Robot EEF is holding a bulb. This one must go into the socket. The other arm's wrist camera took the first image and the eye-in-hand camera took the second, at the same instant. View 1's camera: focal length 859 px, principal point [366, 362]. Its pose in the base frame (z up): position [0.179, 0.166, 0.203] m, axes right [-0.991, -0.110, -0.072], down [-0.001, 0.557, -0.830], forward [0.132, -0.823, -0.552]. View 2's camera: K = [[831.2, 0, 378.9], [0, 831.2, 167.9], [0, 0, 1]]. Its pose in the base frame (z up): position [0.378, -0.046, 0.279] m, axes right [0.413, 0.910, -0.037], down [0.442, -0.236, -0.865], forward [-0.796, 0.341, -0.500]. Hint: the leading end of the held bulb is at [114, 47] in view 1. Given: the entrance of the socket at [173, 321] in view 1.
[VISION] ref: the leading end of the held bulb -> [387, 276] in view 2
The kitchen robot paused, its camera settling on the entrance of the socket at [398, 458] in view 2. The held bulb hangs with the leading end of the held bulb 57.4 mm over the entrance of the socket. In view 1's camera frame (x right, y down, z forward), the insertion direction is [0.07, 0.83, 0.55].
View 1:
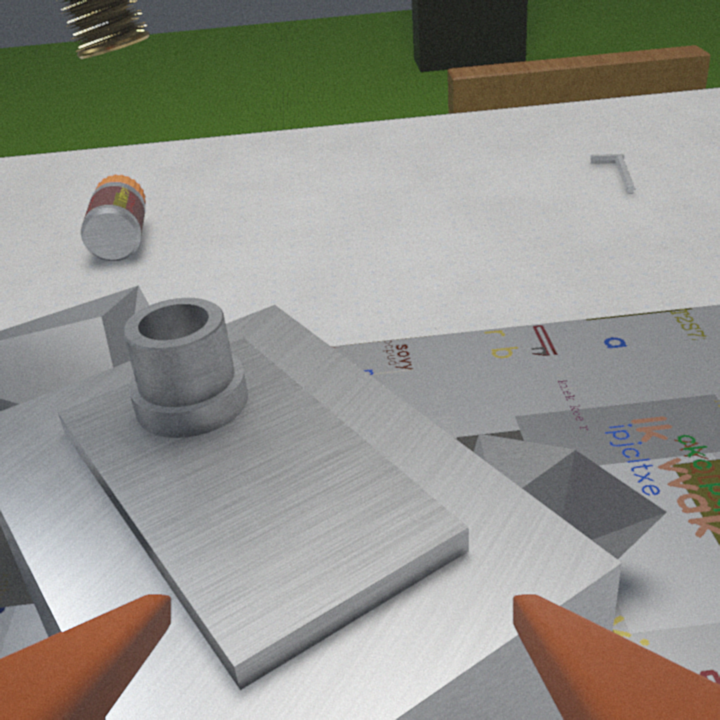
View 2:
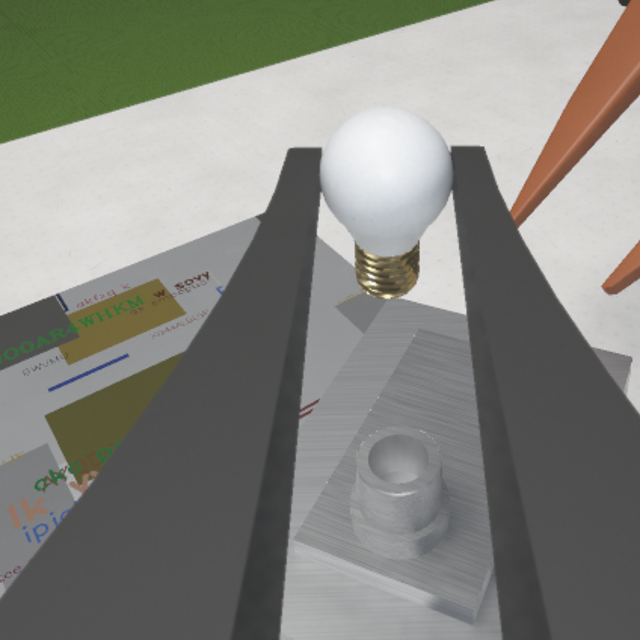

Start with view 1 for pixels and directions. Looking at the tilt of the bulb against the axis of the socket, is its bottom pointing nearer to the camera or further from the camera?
Nearer
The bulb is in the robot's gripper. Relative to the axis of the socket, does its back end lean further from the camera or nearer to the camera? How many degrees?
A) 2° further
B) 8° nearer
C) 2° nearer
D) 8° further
D
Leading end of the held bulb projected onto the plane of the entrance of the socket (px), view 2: [394, 458]
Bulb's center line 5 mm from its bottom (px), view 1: [103, 18]
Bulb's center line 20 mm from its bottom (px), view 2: [386, 210]
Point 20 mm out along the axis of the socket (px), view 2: [396, 400]
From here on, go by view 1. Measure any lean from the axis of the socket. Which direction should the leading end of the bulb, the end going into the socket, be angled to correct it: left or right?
left
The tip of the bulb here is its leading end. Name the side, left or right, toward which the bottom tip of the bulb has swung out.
right
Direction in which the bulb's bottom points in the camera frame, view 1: [0.26, 0.85, 0.46]
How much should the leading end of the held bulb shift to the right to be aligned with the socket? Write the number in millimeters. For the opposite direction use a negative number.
-1
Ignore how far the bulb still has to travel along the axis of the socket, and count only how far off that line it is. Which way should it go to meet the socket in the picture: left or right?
Left
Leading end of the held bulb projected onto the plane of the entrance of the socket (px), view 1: [176, 319]
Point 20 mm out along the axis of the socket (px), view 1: [154, 237]
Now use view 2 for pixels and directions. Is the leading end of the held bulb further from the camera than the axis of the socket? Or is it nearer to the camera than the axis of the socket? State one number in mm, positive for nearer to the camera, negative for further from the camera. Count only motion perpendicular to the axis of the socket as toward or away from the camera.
0
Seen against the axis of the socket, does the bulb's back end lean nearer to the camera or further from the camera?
Nearer
